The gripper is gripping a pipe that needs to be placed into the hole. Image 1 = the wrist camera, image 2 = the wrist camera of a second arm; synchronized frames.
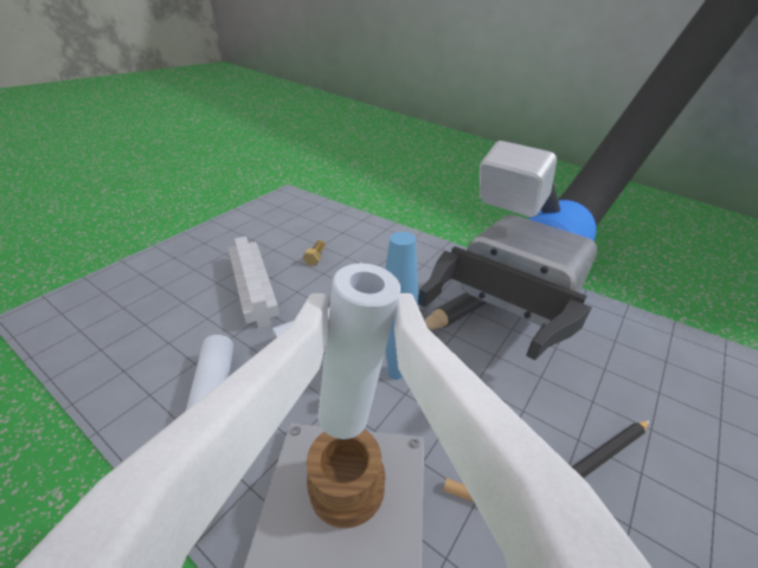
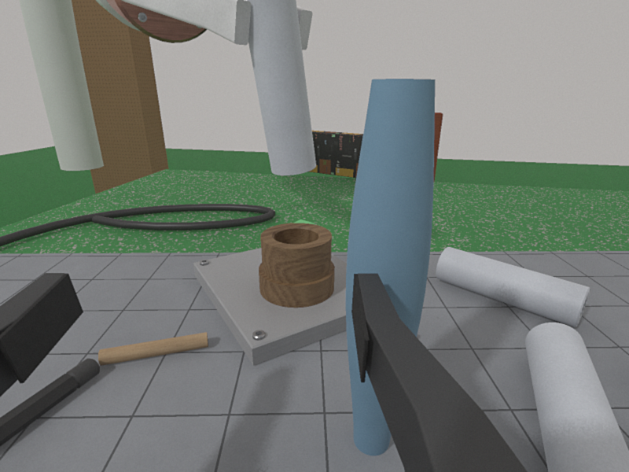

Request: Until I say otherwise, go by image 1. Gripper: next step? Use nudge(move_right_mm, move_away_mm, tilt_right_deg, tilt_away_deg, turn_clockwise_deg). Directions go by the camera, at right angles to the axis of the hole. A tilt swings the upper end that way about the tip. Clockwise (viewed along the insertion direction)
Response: nudge(-1.3, -0.4, -9, 1, 0)
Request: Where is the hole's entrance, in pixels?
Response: (344, 458)
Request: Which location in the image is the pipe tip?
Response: (343, 416)
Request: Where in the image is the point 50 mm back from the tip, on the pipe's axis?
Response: (357, 333)
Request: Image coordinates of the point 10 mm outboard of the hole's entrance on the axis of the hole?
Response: (343, 447)
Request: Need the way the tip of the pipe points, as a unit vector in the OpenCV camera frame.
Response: [-0.16, 0.76, 0.63]
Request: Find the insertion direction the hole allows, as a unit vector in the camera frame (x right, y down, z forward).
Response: [0.00, 0.77, 0.64]
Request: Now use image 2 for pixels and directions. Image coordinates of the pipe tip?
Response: (293, 168)
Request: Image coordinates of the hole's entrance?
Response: (296, 234)
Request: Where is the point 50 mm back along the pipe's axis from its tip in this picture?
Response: (275, 49)
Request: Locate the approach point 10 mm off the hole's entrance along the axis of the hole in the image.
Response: (296, 216)
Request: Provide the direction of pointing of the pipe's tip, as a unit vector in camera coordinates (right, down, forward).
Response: [0.12, 0.88, 0.47]
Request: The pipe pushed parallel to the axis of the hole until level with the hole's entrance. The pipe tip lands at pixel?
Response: (295, 235)
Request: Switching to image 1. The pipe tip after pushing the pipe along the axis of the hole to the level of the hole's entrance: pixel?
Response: (346, 456)
